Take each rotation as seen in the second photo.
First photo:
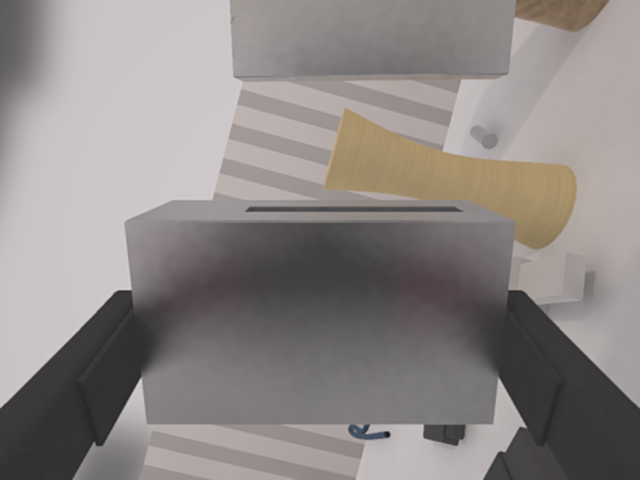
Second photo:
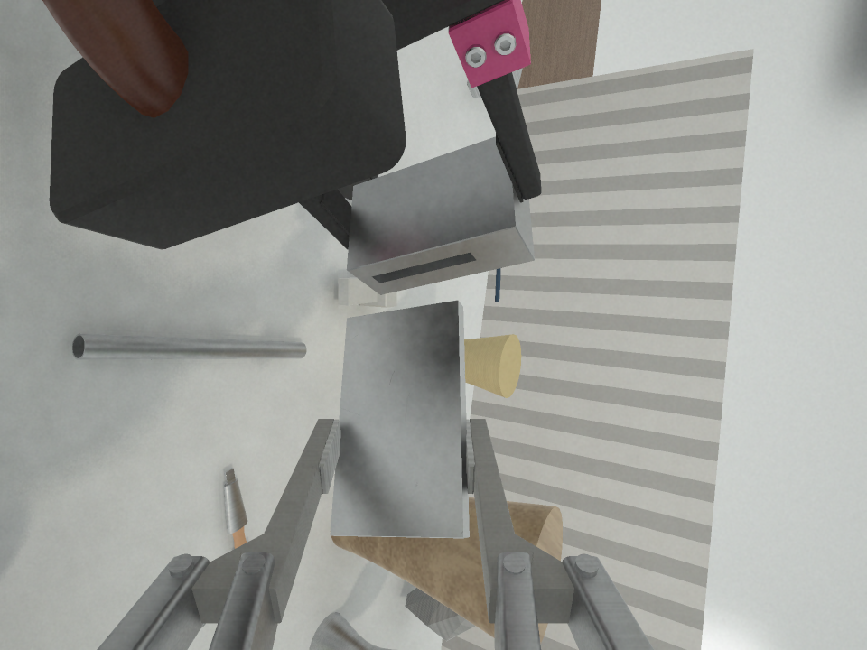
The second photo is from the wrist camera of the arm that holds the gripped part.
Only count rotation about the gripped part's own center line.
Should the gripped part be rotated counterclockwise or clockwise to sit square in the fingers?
Clockwise
